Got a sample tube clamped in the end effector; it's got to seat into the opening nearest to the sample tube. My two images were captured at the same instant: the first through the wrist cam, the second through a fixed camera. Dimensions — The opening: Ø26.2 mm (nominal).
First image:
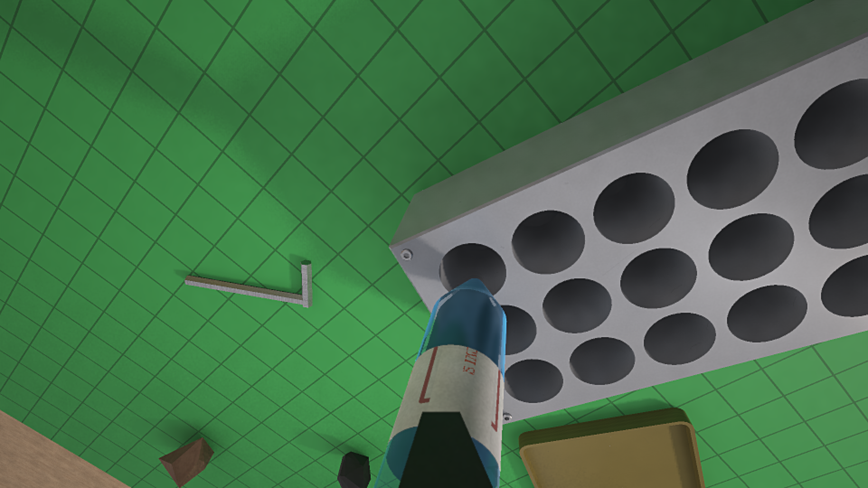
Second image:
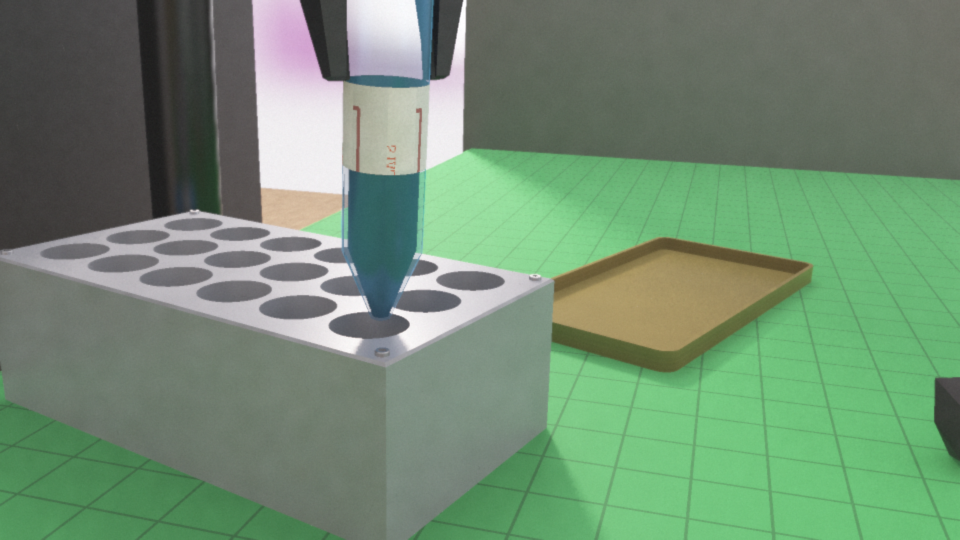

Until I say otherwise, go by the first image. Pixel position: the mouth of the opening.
x=472, y=273
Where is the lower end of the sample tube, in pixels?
x=475, y=285
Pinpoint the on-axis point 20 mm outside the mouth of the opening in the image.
x=470, y=302
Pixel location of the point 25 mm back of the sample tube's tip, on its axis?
x=467, y=324
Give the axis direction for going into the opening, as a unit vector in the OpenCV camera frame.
[0.12, -0.44, 0.89]
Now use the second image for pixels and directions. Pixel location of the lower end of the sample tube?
x=380, y=316
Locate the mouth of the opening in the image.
x=369, y=324
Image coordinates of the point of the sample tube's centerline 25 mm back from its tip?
x=382, y=243
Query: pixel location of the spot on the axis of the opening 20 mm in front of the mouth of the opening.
x=368, y=264
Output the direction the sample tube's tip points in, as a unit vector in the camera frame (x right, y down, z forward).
[-0.06, 0.94, 0.34]
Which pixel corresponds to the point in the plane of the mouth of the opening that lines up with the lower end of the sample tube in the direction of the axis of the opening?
x=380, y=321
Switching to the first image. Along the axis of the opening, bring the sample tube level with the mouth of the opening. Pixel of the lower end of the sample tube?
x=475, y=283
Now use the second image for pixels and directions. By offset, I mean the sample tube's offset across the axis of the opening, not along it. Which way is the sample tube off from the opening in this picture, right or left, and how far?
Right, 3.5 mm
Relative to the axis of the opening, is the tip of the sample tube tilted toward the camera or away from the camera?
Away
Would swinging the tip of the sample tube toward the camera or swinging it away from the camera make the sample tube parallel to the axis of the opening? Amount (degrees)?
Toward, 4°
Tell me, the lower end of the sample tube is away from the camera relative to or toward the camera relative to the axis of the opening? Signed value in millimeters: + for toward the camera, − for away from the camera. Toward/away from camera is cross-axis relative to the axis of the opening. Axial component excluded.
-2.9
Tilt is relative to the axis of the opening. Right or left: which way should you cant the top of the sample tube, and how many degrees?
Left, 2 degrees
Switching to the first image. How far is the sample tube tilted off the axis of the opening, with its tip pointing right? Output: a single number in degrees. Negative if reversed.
4
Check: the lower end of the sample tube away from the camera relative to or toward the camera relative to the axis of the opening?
Away
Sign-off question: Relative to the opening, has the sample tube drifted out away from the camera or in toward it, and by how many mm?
Out away from the camera, 4.4 mm
